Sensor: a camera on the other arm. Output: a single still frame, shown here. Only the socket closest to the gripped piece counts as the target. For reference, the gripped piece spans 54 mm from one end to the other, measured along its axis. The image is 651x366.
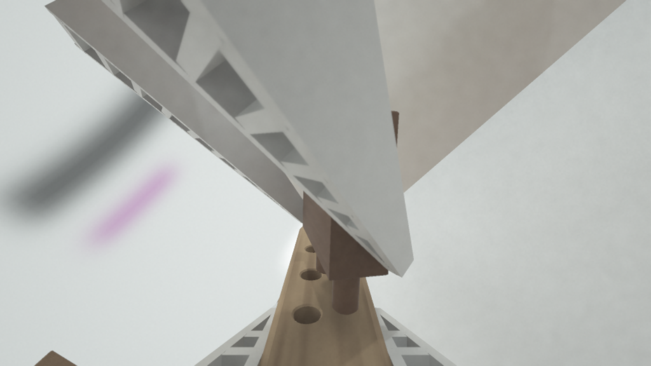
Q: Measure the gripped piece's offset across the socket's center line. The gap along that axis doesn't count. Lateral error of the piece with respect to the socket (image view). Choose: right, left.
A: Right
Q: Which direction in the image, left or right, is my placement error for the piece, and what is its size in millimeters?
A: Right, 8.3 mm
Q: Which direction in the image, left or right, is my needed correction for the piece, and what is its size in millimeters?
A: Left, 8.3 mm
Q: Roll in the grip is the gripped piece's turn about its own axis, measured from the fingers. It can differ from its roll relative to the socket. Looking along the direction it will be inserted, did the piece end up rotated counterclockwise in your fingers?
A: No
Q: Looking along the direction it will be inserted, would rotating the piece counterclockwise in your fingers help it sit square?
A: Yes
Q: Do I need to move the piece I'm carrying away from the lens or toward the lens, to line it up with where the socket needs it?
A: I need to move it away from the lens.
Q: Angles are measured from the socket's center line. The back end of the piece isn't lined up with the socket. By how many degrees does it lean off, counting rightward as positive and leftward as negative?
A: +2°
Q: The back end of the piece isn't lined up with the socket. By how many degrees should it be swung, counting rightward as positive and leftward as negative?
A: -2°
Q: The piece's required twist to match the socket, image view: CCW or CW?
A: CW
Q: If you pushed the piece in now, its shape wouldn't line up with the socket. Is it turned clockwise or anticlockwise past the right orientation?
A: It's turned anticlockwise past it.
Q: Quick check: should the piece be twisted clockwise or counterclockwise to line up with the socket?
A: clockwise
